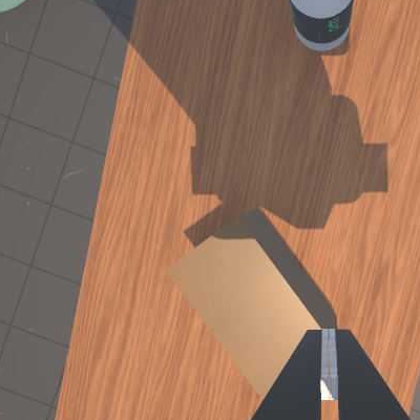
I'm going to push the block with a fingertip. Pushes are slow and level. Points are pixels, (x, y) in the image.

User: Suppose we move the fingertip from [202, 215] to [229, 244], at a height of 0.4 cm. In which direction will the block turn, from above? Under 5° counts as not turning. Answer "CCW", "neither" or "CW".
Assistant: neither
